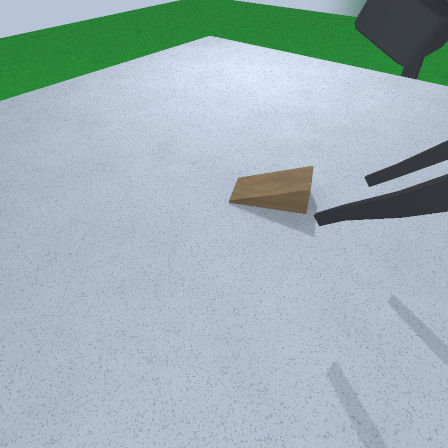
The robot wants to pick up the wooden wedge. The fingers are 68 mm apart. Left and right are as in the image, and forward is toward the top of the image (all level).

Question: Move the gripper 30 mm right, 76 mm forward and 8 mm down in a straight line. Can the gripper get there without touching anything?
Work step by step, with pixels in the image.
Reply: Path of the gripper's tip: [344, 199] to [353, 157]
Height above the table: 62 mm to 55 mm
Nothing is in the way.
Answer: Yes
